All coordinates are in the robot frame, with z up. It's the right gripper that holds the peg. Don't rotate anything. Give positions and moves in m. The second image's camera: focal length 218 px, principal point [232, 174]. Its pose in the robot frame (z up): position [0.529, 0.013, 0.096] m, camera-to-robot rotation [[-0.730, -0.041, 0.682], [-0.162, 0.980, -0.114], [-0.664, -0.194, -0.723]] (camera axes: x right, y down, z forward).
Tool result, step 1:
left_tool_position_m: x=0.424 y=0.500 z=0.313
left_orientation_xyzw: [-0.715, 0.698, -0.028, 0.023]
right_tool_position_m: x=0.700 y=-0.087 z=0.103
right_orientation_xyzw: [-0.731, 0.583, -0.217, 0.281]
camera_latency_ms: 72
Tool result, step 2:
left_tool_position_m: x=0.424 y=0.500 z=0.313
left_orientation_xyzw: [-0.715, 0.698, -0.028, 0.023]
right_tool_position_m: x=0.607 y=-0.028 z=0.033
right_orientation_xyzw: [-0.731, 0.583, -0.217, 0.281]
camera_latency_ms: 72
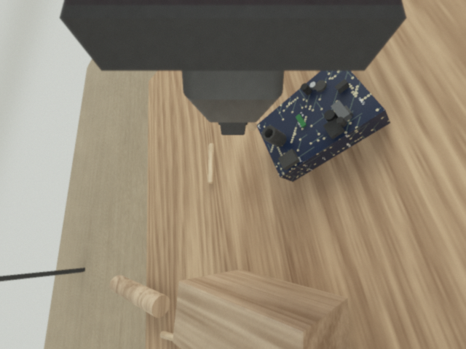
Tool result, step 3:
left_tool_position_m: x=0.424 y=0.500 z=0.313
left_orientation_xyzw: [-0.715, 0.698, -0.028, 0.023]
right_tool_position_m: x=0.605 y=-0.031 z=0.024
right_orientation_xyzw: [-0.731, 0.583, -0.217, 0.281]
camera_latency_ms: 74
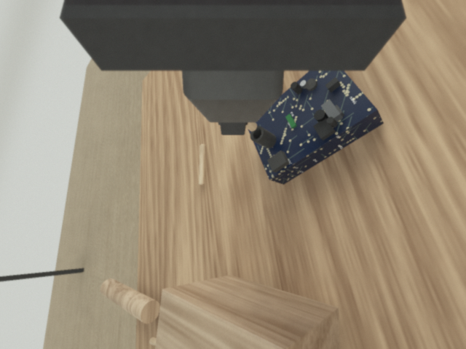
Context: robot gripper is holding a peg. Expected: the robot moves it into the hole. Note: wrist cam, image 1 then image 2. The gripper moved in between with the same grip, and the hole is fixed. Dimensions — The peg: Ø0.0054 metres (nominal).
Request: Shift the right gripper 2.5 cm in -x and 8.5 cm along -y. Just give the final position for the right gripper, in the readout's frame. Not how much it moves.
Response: x=0.580 y=-0.116 z=0.024

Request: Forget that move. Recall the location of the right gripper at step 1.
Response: x=0.700 y=-0.087 z=0.103
